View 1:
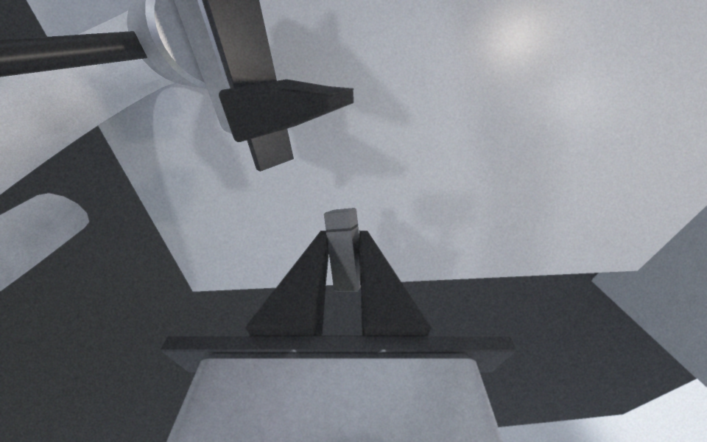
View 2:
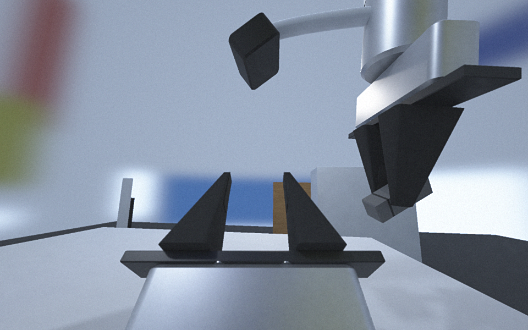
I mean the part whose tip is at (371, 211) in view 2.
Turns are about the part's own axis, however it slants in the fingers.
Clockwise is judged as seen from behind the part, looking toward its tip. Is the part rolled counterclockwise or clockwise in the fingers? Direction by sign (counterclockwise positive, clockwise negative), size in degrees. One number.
+17
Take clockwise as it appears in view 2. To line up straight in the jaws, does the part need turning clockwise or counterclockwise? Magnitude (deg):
17° counterclockwise
